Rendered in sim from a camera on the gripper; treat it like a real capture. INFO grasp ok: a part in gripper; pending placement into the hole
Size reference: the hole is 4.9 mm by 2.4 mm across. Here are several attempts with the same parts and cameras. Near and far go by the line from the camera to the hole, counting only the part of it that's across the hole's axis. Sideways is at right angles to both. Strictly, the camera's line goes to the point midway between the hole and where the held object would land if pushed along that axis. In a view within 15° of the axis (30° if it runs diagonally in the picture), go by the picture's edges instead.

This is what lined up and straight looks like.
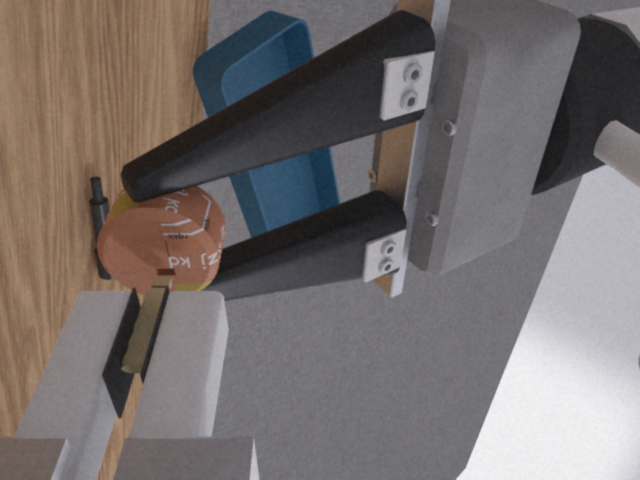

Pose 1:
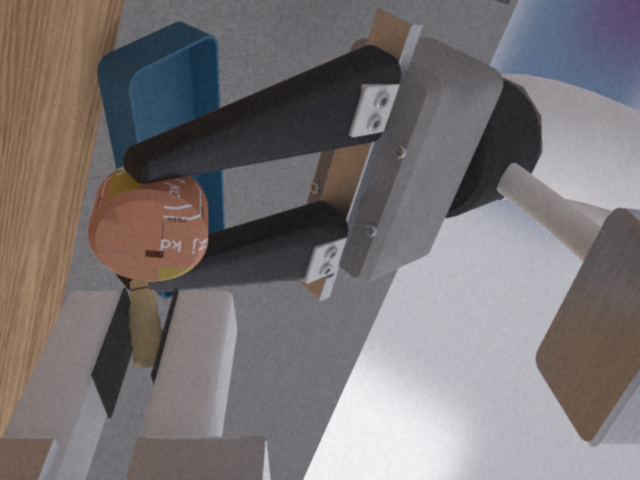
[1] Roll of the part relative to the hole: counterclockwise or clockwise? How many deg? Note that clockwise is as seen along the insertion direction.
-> Counterclockwise, 13 deg

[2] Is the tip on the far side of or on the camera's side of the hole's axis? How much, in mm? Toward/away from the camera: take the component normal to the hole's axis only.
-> Far side, 1.5 mm

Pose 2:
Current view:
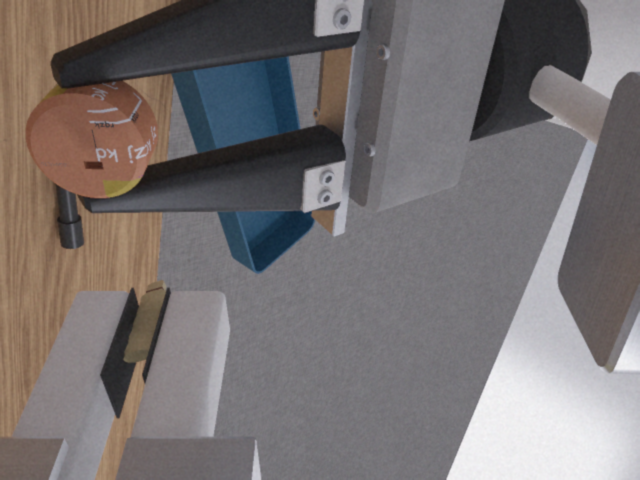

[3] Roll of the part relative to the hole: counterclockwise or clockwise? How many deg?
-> Counterclockwise, 17 deg

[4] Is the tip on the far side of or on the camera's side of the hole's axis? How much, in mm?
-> Far side, 10.9 mm
